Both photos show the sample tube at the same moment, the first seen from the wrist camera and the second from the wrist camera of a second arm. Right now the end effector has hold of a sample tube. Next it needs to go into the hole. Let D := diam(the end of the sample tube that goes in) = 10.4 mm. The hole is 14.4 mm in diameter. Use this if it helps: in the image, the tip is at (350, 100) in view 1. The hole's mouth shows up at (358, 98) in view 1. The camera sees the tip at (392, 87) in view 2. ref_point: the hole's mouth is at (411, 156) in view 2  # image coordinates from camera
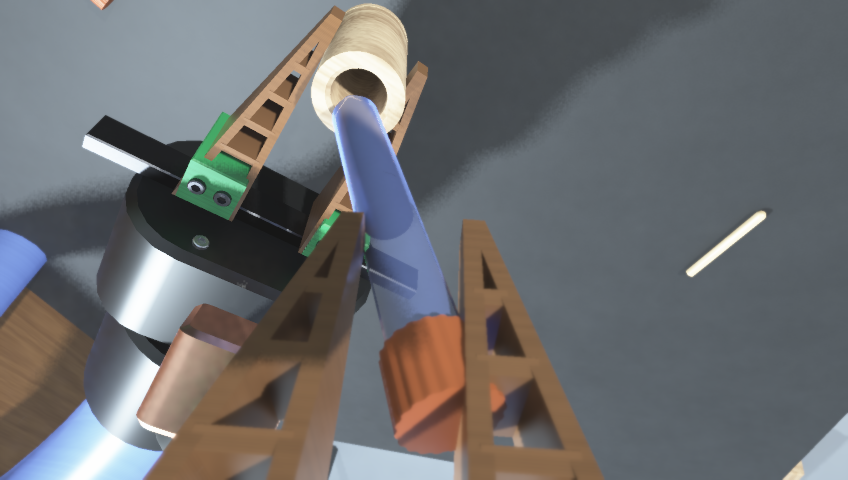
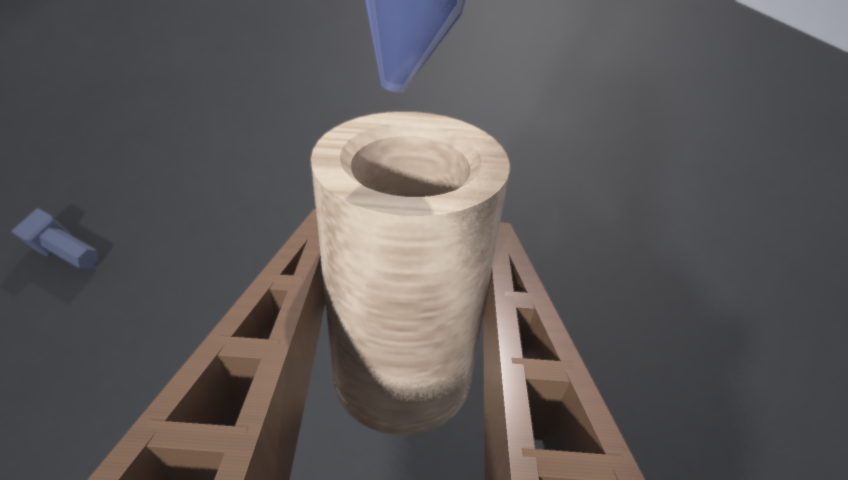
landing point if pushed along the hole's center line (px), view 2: (392, 147)
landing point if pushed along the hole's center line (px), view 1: (353, 87)

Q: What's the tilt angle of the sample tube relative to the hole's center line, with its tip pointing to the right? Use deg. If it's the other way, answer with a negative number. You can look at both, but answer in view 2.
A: -12

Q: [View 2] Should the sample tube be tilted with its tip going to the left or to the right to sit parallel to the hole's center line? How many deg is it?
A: right, 12 deg
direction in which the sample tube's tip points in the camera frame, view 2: [-0.25, 0.81, 0.54]

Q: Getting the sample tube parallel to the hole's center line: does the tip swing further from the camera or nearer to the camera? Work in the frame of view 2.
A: further

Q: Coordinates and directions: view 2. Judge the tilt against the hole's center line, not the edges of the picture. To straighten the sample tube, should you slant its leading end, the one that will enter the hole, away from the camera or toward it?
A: away

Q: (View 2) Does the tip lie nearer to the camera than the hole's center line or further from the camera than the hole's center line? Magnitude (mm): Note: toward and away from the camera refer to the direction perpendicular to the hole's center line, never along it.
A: further, 2 mm

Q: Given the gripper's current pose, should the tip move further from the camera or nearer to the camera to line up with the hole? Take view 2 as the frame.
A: nearer
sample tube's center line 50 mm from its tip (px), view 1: (390, 227)
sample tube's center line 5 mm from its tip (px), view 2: (403, 42)
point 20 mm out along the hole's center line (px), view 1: (350, 135)

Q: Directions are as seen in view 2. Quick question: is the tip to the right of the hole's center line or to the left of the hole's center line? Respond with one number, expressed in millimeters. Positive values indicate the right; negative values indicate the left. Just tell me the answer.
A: -2

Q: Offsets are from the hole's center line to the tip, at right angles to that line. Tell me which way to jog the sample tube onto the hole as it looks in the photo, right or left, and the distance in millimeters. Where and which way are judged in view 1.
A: Right, 2 millimeters
